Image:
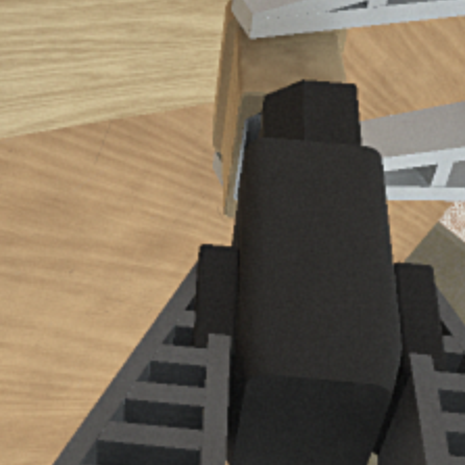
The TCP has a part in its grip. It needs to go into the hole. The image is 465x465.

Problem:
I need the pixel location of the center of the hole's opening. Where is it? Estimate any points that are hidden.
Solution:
(283, 162)
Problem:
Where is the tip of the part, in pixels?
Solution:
(300, 139)
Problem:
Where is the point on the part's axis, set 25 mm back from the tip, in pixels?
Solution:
(302, 250)
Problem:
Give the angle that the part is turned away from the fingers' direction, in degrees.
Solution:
0
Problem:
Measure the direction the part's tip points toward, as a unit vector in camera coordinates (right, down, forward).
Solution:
[0.10, -0.74, 0.67]
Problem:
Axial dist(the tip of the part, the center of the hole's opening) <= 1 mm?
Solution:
Yes
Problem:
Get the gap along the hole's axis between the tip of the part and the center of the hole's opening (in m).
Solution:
0.0010
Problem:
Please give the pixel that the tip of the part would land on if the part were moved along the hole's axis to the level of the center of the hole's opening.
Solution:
(299, 135)
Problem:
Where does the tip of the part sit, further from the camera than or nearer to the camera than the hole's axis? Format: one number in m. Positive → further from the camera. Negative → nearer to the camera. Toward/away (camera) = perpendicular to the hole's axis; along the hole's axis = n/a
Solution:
-0.0050
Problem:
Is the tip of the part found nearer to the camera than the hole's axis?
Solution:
Yes
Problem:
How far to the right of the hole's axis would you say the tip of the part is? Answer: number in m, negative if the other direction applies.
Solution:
0.0030
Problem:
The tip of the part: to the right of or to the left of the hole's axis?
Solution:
Right
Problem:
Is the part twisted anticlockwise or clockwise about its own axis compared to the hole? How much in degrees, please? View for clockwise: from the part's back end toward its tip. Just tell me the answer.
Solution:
0 degrees
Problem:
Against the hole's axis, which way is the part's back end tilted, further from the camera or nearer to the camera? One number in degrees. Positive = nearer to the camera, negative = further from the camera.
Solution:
1
